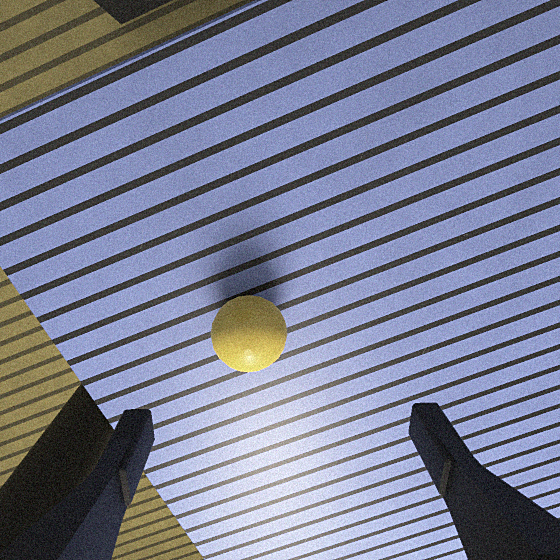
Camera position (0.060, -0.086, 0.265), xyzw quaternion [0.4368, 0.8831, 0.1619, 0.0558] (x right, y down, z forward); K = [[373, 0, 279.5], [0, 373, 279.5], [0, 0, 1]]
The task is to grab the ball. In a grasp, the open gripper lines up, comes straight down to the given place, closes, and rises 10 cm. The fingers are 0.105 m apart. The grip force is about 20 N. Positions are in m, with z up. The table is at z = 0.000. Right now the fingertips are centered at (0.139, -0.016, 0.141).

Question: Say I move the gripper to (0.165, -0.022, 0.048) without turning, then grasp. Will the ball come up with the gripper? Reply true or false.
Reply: false
